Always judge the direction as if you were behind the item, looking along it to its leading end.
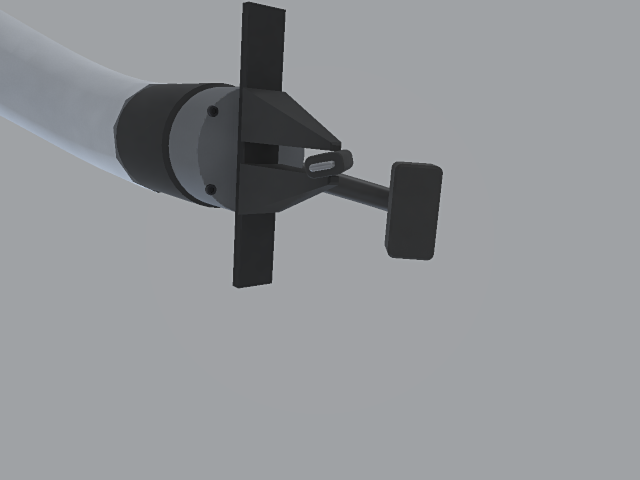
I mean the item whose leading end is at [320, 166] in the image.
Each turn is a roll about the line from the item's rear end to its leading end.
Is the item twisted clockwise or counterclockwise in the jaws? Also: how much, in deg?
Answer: Clockwise, 14 degrees
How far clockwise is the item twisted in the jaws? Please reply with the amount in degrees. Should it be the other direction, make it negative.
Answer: 14
